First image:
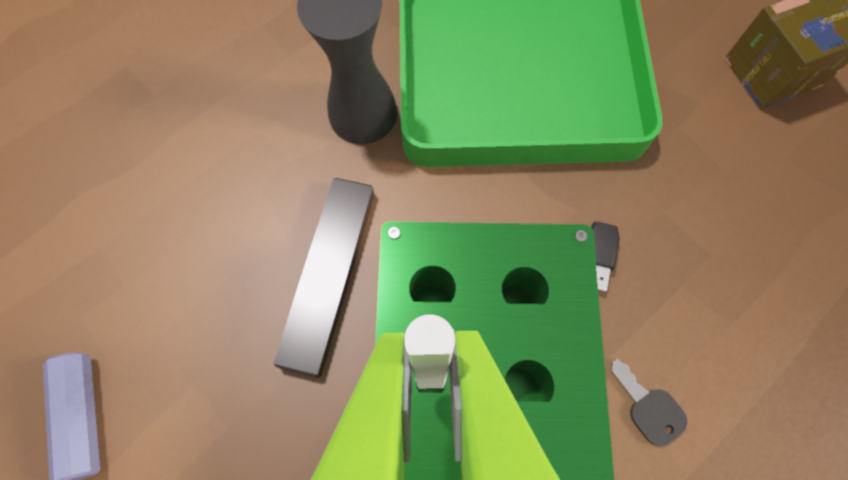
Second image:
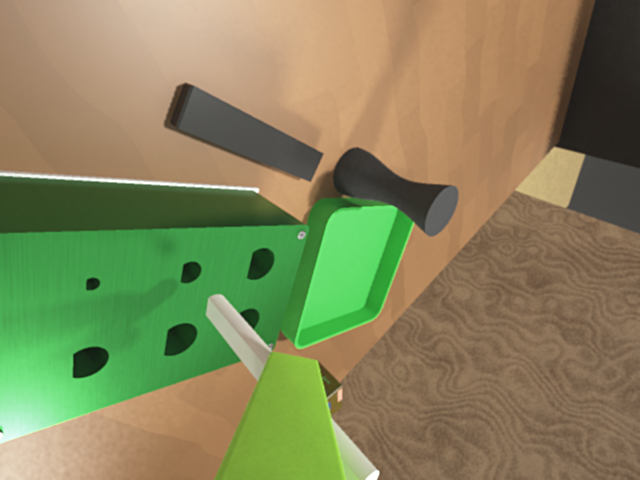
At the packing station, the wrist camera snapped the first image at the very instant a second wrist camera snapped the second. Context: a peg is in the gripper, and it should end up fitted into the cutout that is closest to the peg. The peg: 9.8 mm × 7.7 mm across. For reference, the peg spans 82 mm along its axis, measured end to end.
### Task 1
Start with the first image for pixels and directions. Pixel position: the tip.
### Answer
[430, 379]
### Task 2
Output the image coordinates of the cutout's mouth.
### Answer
[430, 383]
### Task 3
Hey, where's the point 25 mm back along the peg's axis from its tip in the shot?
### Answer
[430, 371]
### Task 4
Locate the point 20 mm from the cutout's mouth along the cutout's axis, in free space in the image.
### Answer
[430, 378]
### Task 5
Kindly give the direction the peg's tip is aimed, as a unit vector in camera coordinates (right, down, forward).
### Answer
[0.01, 0.33, 0.94]
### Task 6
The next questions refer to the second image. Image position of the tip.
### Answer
[213, 304]
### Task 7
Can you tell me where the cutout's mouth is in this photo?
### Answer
[189, 272]
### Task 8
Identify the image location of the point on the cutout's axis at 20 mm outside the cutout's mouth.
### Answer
[209, 296]
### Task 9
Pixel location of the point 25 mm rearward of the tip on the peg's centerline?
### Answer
[246, 344]
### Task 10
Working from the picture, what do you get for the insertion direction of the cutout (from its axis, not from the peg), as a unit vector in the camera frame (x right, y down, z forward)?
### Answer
[-0.64, -0.44, 0.63]
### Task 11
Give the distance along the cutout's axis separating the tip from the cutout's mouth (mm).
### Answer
25.7
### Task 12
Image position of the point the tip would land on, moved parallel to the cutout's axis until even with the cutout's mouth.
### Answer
[187, 272]
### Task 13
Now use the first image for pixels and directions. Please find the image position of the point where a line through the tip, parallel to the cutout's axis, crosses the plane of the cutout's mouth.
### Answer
[430, 385]
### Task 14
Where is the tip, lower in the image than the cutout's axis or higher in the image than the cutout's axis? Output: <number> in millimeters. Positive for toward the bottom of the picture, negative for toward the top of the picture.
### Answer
1.0
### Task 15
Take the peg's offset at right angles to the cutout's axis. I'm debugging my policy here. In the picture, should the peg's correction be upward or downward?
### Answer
Upward
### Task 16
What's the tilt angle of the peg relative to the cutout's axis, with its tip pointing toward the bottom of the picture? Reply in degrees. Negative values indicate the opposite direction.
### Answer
0
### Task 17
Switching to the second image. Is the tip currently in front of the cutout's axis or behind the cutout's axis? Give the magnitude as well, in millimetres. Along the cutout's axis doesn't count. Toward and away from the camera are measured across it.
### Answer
0.6 mm in front
